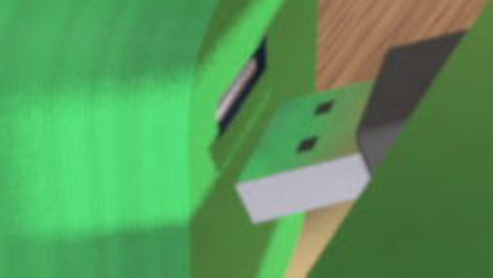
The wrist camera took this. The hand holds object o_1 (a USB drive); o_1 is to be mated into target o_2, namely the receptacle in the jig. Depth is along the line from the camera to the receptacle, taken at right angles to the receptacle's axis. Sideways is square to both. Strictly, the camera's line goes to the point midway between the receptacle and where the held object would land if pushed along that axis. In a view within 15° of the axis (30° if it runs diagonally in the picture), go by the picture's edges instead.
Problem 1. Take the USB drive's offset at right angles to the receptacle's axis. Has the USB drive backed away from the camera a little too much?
No
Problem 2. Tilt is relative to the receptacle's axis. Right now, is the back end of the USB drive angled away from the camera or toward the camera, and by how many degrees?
Toward the camera, 13 degrees
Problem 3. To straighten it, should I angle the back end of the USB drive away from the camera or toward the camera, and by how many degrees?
Away from the camera, 13 degrees
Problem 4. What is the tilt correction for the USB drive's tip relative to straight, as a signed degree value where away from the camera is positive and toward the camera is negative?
-13°
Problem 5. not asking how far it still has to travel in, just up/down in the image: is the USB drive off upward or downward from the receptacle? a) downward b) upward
a
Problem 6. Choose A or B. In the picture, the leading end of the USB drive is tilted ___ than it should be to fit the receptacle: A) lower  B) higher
A
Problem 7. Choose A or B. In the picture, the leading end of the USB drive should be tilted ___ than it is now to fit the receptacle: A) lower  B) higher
B
